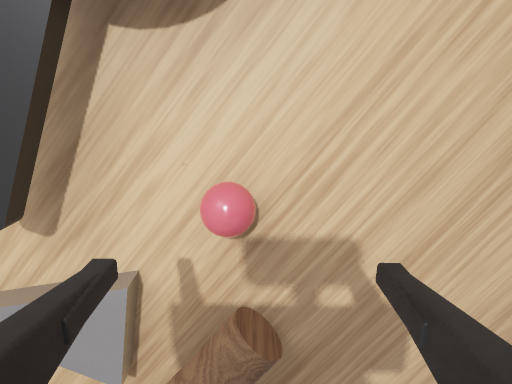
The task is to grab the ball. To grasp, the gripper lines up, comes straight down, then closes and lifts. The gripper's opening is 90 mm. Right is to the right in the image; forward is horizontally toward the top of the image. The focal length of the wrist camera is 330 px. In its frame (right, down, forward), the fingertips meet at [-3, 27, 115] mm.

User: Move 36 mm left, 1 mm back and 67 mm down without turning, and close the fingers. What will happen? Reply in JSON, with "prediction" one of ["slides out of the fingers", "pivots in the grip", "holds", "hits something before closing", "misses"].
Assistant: {"prediction": "holds"}

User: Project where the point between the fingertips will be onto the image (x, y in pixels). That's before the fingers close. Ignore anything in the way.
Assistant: [183, 210]

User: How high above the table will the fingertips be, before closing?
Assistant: 18 mm

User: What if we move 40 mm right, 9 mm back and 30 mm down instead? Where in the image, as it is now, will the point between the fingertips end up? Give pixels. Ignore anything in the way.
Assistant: [337, 254]

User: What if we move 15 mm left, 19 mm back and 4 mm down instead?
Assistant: [209, 311]
